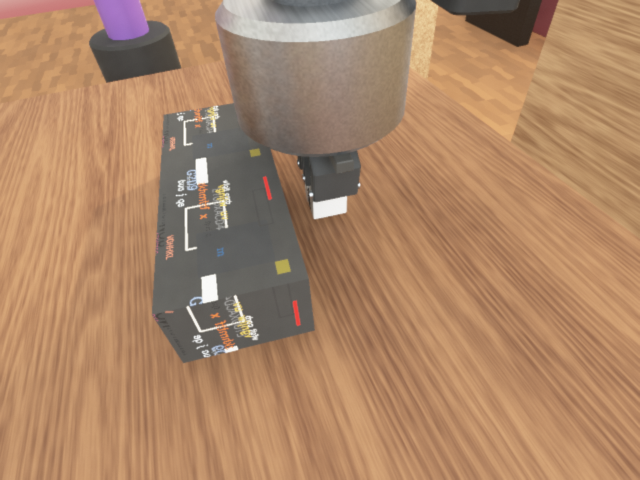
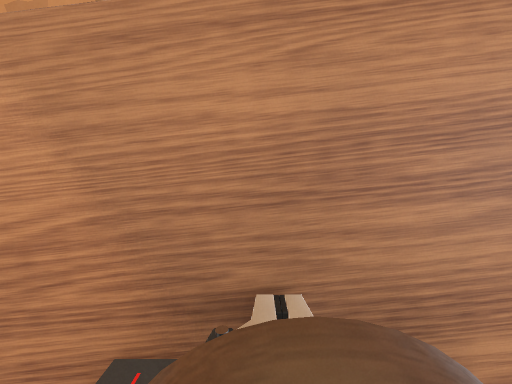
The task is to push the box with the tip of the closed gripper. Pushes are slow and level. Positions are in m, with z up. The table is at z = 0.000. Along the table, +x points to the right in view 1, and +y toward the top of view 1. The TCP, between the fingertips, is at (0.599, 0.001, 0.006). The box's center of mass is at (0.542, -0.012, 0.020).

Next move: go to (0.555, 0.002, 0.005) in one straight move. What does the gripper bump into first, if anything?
The box
